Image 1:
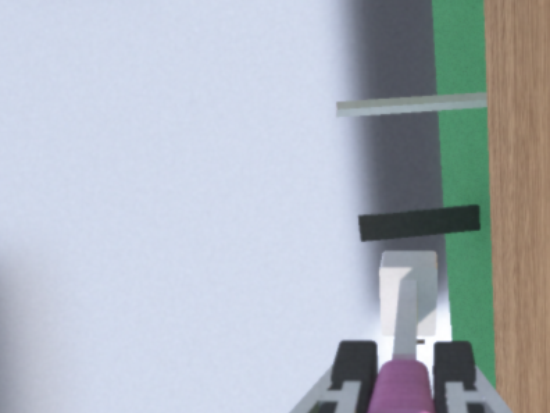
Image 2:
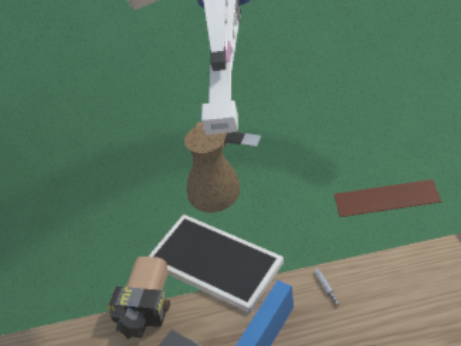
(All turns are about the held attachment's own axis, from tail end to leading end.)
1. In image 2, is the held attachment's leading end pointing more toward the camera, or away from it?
Toward
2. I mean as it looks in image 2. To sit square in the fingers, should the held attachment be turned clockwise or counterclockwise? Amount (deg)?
0.0°
